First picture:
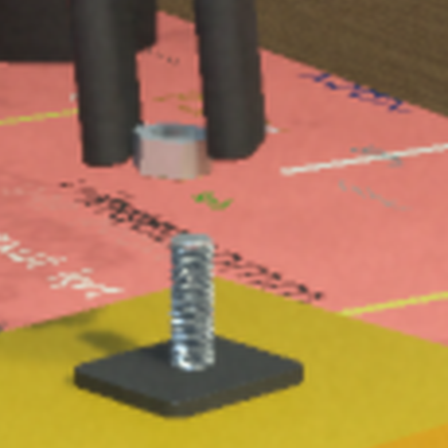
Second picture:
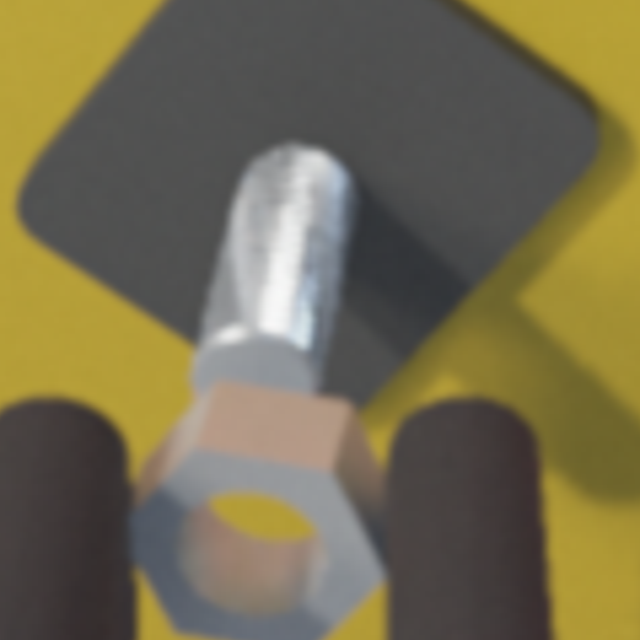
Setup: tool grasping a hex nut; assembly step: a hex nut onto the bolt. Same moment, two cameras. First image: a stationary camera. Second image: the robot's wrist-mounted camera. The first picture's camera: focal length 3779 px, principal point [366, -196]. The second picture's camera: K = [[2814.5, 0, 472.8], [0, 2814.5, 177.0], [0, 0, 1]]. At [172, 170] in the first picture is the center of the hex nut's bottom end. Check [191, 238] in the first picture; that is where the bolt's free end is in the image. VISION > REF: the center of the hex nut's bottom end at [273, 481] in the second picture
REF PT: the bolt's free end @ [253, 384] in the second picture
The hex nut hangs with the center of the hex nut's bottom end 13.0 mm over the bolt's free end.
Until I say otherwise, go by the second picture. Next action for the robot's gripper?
Tilt the hex nut's tail end 3 degrees right, pivoting on its leading end. Shift the hex nut 2.4 mm left and 2.9 mm to the far side. Then guide it straight on.
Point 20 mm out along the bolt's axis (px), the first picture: [191, 128]
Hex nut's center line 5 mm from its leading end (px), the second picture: [257, 534]
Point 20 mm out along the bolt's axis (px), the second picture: [204, 590]
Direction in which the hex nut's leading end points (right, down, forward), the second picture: [0.11, -0.49, 0.87]
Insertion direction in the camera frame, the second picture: [0.07, -0.50, 0.87]
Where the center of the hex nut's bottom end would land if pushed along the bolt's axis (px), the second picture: [300, 354]
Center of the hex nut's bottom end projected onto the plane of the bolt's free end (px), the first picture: [172, 241]

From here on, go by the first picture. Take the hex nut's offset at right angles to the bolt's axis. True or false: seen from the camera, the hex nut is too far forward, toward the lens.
True

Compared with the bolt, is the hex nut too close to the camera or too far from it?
Too close
